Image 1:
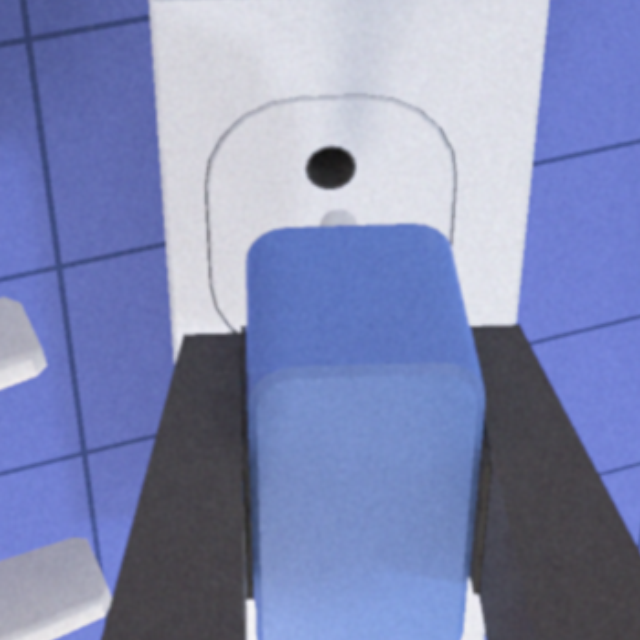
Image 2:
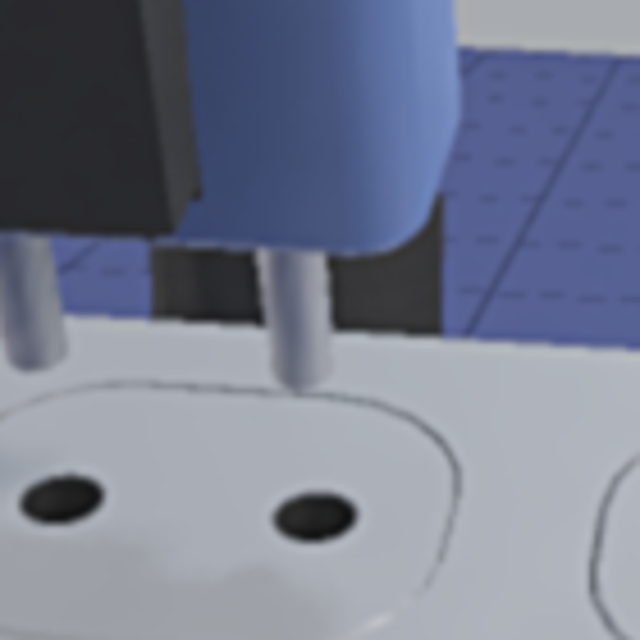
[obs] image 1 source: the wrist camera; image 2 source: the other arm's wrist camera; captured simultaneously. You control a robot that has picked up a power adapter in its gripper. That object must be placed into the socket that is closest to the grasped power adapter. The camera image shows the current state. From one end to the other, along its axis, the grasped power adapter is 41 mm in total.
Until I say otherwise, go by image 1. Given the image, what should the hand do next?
It's lined up and straight, so push it straight in.
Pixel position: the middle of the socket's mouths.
(330, 233)
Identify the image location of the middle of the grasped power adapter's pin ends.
(337, 289)
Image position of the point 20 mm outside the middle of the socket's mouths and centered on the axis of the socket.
(341, 326)
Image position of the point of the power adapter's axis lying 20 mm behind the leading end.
(348, 394)
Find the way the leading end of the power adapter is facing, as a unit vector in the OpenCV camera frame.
[0.00, -0.60, 0.80]
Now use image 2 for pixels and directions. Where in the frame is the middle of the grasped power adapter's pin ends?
(170, 368)
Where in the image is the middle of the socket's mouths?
(188, 508)
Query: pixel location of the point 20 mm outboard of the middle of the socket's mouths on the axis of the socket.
(155, 274)
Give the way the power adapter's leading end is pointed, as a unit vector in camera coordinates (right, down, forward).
[0.00, 0.77, 0.64]
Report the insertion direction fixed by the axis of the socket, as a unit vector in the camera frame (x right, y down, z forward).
[0.00, 0.77, 0.64]
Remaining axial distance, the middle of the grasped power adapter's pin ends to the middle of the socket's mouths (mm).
12.3 mm
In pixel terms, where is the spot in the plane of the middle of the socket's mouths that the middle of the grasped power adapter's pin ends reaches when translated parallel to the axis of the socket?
(189, 508)
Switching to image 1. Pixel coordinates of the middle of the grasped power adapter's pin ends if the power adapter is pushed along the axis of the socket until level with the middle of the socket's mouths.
(330, 233)
